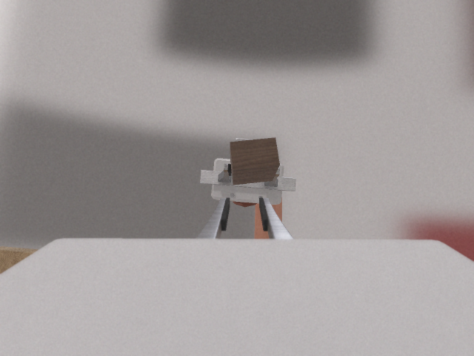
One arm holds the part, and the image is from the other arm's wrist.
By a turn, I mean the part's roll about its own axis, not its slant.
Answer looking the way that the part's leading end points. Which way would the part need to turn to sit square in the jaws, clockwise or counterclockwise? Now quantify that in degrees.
Counterclockwise, 11 degrees
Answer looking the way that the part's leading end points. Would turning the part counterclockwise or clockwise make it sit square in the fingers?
Counterclockwise
